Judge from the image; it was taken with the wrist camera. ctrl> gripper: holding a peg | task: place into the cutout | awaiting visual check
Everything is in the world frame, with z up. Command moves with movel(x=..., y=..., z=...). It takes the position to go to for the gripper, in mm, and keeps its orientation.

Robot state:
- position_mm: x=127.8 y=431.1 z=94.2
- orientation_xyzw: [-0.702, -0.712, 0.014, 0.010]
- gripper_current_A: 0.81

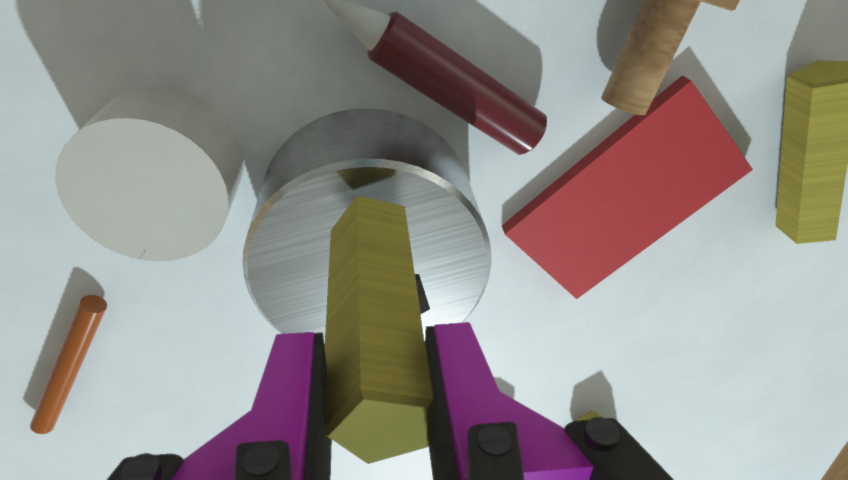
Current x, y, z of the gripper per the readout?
x=127.8 y=431.1 z=94.2
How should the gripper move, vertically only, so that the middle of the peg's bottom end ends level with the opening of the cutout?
movel(x=127.8, y=431.1, z=85.3)
